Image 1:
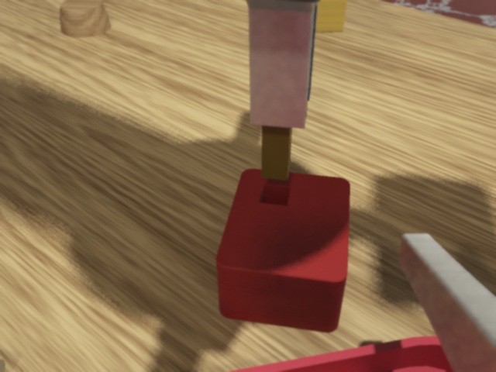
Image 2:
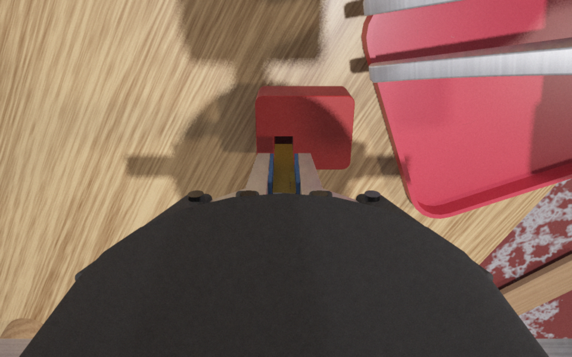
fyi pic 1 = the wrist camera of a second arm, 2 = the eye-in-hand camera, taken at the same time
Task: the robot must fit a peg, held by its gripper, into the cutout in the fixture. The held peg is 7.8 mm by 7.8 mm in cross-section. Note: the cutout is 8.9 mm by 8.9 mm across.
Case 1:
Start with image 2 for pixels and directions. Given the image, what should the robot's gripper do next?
It's lined up and straight, so guide it straight in.
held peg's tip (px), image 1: (275, 172)
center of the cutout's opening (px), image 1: (274, 195)
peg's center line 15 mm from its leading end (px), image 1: (277, 131)
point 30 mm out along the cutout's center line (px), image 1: (277, 112)
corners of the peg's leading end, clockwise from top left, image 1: (266, 164), (288, 166), (286, 180), (262, 178)
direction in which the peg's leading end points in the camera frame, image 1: [0.01, 0.77, 0.64]
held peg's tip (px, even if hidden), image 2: (283, 151)
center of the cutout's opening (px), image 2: (283, 145)
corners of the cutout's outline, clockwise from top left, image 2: (274, 136), (293, 136), (292, 154), (274, 154)
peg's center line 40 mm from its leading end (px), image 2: (284, 191)
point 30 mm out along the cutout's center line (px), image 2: (283, 170)
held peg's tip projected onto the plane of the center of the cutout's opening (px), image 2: (283, 145)
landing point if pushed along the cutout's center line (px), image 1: (275, 195)
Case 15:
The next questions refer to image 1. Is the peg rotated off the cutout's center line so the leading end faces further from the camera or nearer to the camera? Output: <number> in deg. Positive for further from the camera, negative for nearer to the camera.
0
